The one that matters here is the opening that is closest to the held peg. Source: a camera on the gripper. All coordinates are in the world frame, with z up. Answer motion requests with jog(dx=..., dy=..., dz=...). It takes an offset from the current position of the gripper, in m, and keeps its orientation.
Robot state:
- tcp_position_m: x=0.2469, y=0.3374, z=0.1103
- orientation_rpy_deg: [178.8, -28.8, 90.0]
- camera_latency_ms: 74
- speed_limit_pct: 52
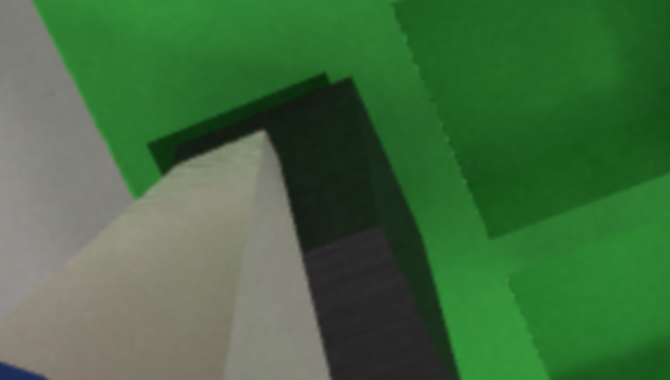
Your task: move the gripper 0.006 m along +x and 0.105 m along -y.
jog(dx=0.0060, dy=-0.1050, dz=0.0000)
